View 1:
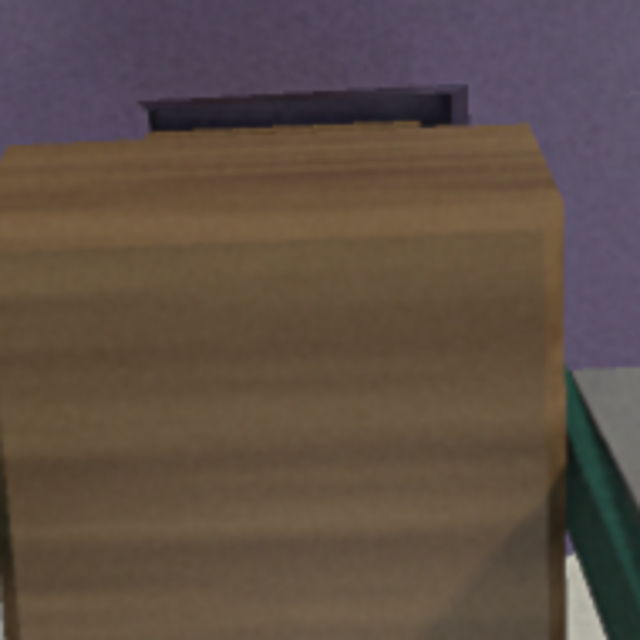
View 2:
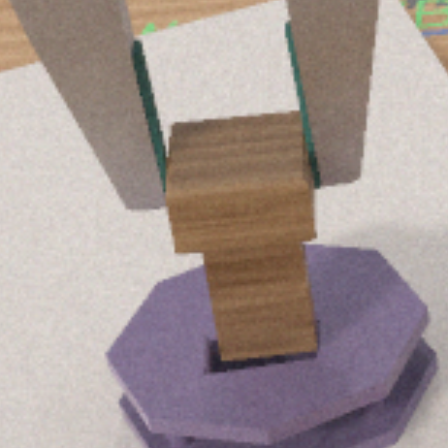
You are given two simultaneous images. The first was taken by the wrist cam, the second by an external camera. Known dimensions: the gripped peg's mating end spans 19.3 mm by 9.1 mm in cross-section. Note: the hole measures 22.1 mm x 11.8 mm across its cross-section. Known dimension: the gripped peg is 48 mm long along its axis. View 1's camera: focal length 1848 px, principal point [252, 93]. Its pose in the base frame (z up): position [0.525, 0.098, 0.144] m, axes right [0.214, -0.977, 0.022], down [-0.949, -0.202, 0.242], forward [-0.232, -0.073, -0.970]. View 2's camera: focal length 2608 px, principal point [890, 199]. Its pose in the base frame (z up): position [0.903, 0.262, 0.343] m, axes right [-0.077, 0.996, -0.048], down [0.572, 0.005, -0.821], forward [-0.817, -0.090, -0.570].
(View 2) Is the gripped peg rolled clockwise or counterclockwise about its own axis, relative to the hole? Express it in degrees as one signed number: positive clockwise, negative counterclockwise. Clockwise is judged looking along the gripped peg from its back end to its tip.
0

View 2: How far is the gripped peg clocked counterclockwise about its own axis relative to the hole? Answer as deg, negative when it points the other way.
0

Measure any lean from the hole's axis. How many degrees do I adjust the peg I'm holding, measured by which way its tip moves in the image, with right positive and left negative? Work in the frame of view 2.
3°

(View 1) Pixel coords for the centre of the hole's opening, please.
[306, 182]

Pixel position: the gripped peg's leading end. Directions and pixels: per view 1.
[284, 187]

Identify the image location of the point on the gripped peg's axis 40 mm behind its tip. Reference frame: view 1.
[278, 426]

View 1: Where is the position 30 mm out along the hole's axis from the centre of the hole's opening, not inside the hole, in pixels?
[332, 337]

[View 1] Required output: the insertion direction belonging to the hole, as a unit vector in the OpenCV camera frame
[-0.02, -0.24, 0.97]

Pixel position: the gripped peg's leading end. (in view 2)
[269, 342]

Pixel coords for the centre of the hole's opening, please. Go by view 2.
[262, 346]

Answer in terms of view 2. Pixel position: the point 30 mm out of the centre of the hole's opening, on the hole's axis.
[235, 228]

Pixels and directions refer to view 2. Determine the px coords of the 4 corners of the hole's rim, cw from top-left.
[209, 337], [316, 321], [316, 355], [208, 372]

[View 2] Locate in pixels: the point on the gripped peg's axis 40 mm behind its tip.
[242, 181]

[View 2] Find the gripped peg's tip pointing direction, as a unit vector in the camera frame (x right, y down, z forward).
[0.00, 0.83, 0.56]

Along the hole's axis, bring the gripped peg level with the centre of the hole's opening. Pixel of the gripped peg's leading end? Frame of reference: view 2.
[270, 345]

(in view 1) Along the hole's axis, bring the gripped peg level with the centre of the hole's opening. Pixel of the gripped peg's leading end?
[284, 185]
